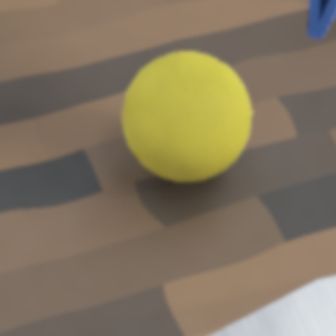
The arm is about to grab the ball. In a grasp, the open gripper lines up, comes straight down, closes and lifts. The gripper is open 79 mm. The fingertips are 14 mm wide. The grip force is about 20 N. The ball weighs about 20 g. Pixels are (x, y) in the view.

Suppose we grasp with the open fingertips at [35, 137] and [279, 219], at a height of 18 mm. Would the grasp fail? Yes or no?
Yes
